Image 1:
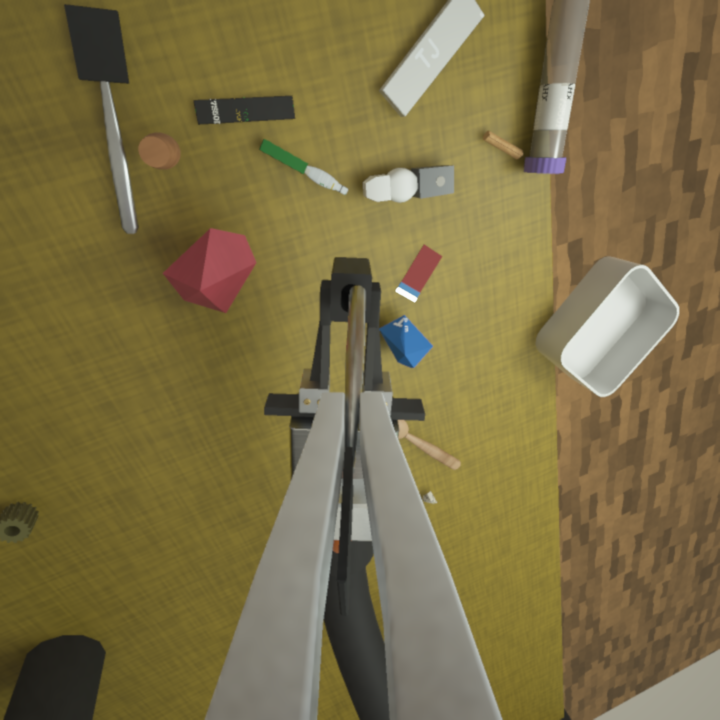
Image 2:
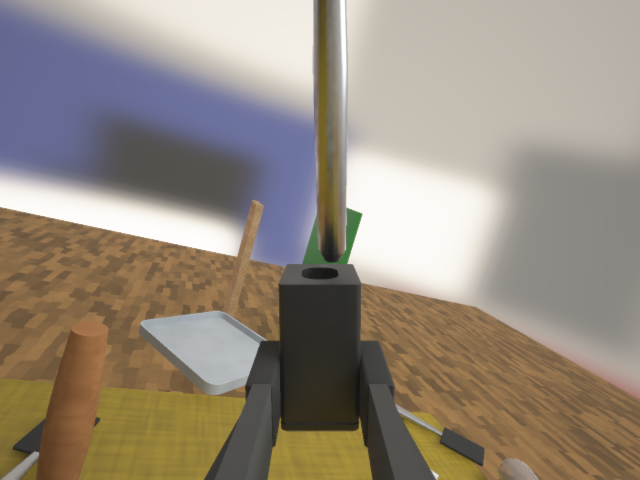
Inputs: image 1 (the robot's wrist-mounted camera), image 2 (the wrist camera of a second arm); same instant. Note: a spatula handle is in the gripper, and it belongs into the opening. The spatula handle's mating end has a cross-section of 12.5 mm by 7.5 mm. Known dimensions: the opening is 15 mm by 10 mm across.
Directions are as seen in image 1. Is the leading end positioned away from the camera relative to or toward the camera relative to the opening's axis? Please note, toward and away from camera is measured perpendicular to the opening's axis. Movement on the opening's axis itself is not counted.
Toward

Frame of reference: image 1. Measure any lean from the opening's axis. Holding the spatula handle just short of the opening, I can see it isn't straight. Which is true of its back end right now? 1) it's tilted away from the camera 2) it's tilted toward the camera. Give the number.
1

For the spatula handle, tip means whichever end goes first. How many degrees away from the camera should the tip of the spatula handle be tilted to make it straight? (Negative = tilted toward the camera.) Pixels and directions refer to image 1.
21°

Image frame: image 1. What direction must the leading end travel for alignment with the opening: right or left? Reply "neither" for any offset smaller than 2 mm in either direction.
Left

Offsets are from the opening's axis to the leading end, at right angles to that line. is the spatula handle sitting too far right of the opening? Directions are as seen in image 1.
yes

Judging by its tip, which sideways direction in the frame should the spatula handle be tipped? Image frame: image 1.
Left

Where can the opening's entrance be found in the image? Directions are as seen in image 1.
(350, 298)

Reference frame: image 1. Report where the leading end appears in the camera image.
(358, 291)

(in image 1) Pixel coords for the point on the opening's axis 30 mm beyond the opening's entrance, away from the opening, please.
(350, 318)

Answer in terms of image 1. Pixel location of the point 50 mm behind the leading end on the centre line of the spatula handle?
(354, 365)

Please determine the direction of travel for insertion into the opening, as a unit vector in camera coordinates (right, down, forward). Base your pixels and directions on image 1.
[-0.02, -0.42, 0.91]

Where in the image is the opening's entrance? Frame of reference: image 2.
(319, 272)

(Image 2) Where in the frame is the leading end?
(331, 255)

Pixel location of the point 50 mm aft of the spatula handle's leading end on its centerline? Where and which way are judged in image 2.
(329, 63)

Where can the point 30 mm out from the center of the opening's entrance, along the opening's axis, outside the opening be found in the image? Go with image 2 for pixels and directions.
(319, 161)

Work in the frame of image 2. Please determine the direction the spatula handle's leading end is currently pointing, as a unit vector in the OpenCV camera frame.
[0.02, 0.87, 0.49]

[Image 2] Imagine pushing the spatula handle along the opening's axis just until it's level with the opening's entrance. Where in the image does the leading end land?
(331, 269)

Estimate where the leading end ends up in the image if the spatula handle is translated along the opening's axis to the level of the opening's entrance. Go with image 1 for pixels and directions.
(357, 289)
